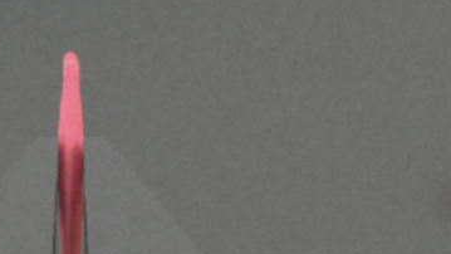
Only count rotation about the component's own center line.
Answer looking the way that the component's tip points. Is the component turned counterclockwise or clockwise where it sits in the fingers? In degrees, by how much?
counterclockwise, 17°
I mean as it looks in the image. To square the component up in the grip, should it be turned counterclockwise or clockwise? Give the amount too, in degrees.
clockwise, 17°
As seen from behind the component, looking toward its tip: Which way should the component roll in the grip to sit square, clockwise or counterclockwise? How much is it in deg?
clockwise, 17°
